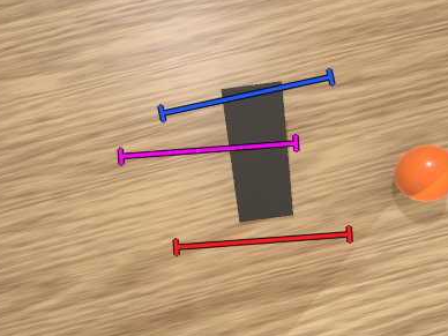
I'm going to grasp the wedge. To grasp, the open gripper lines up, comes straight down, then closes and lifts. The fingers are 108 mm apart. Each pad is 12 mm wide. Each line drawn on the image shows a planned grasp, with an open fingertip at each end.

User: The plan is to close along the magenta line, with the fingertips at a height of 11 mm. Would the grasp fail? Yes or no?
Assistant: No
